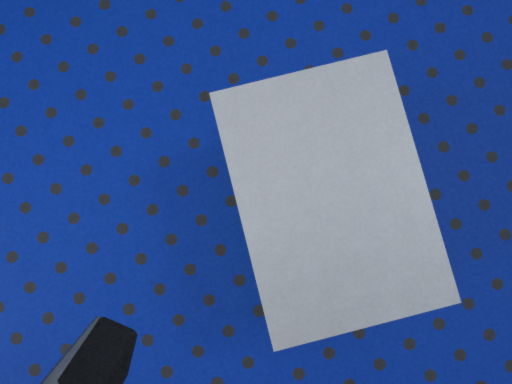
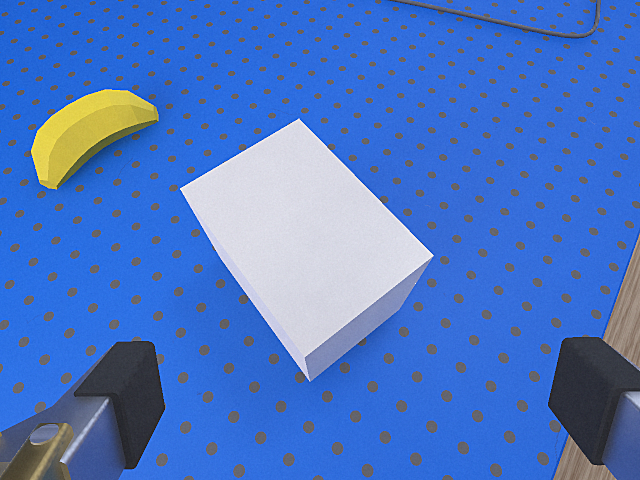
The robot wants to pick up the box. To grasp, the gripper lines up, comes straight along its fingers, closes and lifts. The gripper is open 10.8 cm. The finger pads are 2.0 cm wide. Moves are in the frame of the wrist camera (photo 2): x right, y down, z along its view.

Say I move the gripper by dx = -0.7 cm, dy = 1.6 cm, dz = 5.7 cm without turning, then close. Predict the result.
It slips out as the fingers close.
